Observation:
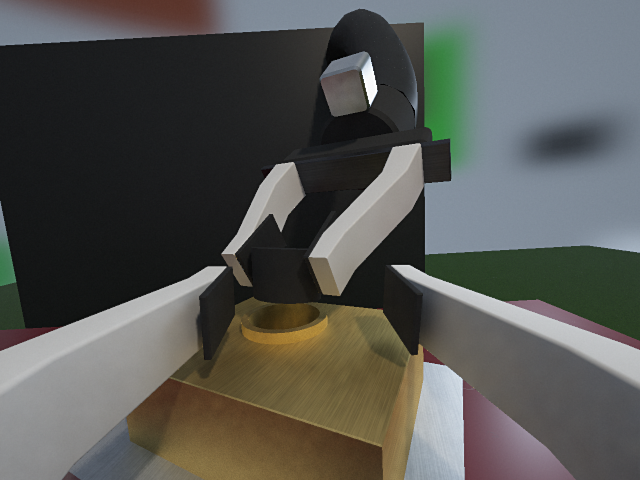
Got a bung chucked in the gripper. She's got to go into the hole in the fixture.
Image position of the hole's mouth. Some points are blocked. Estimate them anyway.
x=284, y=314
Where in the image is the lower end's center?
x=287, y=296
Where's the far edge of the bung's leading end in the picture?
x=286, y=291
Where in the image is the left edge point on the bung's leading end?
x=253, y=296
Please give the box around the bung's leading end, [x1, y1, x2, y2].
[253, 291, 320, 303]
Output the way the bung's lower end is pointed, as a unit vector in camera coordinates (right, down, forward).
[-0.03, 1.00, 0.01]
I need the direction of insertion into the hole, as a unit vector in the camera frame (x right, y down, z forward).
[0.06, 0.99, 0.13]
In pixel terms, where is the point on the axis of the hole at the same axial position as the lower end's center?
x=283, y=296
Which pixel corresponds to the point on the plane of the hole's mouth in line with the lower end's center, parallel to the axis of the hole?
x=289, y=315
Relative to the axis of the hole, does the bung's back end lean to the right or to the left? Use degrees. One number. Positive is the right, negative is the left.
6
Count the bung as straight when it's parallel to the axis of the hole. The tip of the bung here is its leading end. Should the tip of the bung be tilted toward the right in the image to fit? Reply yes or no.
yes
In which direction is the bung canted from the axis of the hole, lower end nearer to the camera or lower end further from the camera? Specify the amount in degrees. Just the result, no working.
7 deg nearer
